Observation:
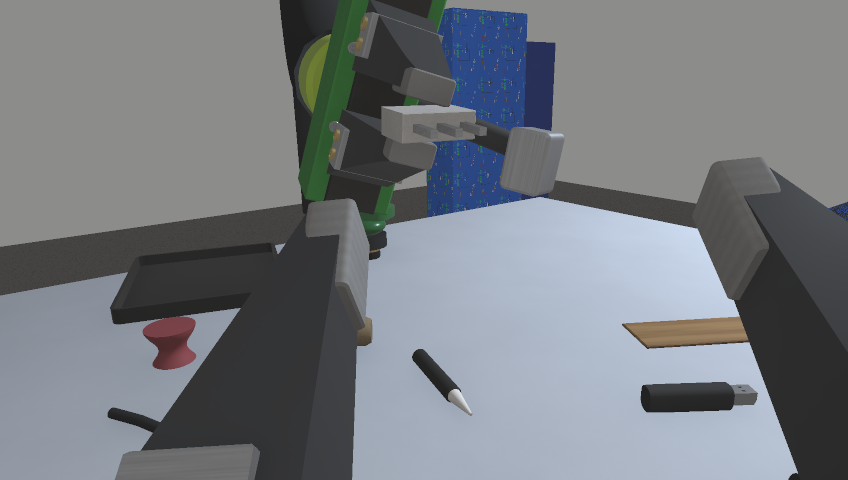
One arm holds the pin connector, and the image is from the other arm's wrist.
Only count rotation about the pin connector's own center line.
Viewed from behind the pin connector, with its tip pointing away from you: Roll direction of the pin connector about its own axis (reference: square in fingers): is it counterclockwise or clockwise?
Clockwise
